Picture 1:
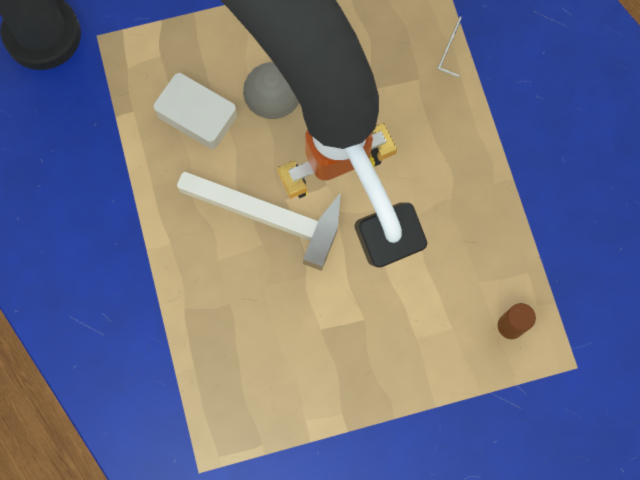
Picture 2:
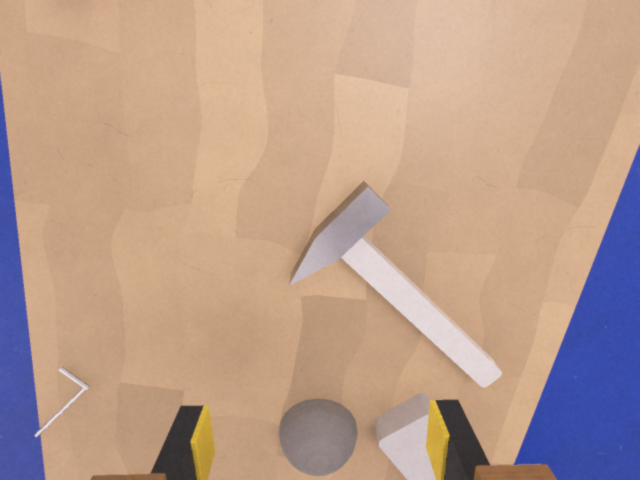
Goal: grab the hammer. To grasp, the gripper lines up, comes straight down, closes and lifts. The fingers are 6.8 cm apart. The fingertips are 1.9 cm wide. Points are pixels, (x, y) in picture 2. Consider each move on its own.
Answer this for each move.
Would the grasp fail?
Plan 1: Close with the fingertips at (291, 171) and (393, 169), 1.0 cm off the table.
Yes
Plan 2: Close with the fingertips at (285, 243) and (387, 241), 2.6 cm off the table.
Yes
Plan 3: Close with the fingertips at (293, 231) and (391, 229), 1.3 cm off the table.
No
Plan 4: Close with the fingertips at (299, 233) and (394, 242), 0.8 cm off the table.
No
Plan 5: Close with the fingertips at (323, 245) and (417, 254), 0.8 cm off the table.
Yes
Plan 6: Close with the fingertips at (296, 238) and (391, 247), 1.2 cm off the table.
No
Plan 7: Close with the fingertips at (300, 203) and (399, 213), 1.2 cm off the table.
No
